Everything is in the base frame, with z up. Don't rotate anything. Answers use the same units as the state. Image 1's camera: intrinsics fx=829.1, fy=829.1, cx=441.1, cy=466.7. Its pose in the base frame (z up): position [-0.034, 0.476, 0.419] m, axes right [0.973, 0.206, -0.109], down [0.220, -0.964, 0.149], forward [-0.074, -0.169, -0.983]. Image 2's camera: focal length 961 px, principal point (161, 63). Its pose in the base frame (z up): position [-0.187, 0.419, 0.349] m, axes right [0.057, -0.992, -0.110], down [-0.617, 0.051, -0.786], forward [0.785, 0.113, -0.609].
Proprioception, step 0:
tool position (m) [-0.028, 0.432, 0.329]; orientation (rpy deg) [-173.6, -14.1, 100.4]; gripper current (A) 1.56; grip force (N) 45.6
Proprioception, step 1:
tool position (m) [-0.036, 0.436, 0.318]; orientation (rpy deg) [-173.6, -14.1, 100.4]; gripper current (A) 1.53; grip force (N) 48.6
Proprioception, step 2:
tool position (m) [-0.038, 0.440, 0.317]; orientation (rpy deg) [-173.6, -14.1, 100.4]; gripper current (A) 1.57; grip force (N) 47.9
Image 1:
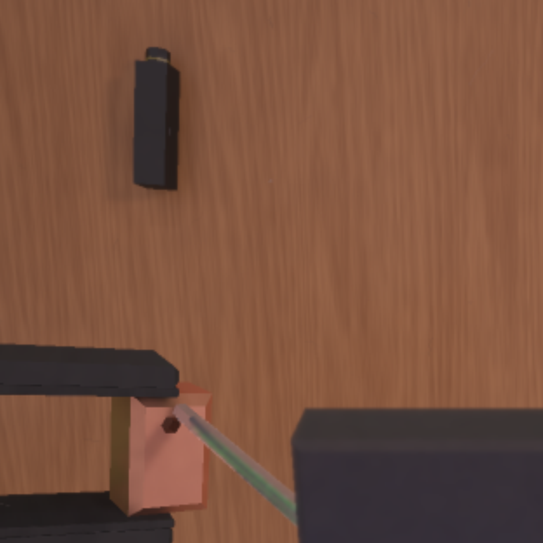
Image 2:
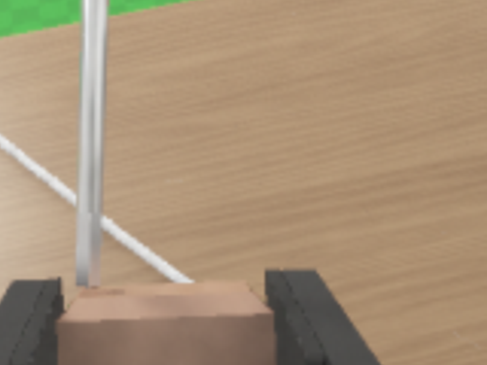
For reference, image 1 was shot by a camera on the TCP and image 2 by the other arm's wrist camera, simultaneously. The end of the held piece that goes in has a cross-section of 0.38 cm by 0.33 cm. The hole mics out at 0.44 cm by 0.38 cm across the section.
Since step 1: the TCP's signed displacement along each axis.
[-0.002, 0.004, -0.001]
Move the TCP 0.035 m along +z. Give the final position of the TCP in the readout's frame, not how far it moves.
[-0.038, 0.440, 0.352]
